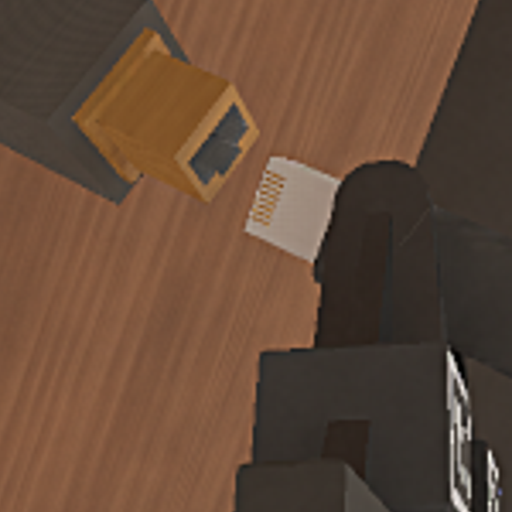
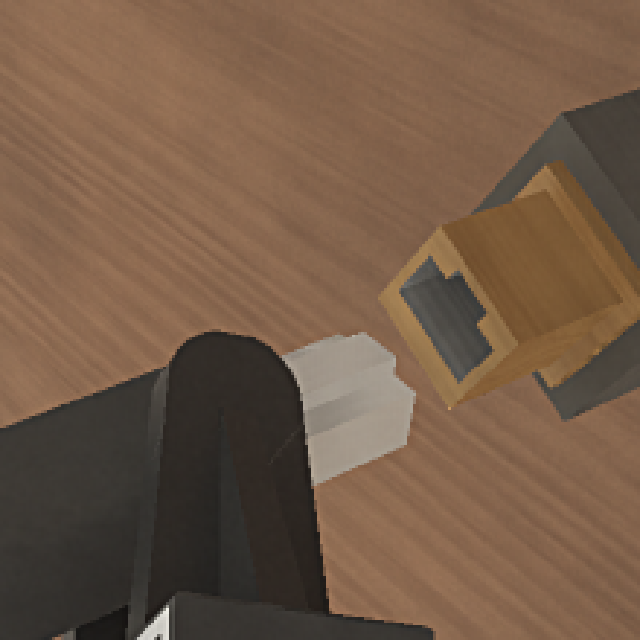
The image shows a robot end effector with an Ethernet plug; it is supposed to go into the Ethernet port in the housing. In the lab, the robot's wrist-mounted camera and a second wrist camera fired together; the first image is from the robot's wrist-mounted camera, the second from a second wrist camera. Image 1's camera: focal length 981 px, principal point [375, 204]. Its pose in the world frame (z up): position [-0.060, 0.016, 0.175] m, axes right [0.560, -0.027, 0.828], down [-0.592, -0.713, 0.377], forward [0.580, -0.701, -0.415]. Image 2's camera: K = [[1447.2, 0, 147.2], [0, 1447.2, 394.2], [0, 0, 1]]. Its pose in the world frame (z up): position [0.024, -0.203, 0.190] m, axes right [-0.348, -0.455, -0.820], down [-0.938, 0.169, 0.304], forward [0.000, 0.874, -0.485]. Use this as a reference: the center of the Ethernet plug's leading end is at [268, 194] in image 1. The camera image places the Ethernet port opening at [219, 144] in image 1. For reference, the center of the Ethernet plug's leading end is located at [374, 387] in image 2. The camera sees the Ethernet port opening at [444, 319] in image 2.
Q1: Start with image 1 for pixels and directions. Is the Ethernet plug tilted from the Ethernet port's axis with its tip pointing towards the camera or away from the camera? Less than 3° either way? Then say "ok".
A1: ok
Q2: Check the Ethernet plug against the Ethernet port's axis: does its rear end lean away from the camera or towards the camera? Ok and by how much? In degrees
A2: Towards, 2°
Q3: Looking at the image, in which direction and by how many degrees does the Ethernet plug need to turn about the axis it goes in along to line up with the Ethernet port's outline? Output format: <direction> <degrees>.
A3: clockwise 28
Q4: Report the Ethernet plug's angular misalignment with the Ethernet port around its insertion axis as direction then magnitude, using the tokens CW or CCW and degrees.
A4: CCW 28
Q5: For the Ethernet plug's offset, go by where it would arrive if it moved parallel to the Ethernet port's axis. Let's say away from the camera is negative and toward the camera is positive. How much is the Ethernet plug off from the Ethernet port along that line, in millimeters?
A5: +1 mm
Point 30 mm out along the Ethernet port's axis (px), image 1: [378, 218]
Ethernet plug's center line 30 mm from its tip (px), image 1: [439, 271]
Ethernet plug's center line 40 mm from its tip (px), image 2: [31, 530]
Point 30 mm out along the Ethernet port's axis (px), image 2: [219, 406]
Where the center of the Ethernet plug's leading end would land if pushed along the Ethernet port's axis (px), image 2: [464, 351]
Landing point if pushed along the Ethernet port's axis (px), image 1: [204, 164]
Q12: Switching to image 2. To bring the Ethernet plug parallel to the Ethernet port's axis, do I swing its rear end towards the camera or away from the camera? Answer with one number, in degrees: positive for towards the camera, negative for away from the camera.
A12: 2
